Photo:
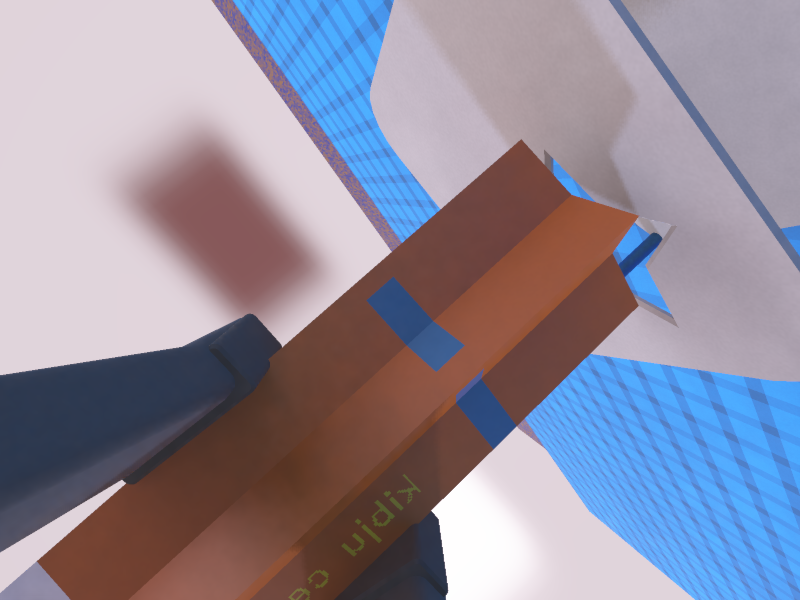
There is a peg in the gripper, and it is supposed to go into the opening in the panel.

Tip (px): (562, 229)
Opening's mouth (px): (591, 246)
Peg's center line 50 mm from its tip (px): (374, 404)
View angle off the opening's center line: 60°
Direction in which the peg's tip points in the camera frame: [0.74, -0.66, 0.14]

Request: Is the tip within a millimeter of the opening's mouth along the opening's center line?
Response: No
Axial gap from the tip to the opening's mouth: 10.9 mm
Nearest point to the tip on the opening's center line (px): (558, 276)
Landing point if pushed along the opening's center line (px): (600, 195)
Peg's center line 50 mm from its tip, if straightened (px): (371, 401)

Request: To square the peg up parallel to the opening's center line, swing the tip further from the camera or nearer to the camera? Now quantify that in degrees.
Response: 0°

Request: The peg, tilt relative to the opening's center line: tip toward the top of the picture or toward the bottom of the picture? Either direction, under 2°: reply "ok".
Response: ok

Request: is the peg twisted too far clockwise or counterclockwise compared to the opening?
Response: clockwise

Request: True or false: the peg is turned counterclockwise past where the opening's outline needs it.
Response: False

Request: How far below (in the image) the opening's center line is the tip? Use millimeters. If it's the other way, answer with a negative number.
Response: -6.6

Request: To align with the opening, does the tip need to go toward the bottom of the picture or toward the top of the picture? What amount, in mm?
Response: Down, 6.6 mm

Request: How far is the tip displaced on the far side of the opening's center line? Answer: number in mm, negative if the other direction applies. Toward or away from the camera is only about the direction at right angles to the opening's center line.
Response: -16.0
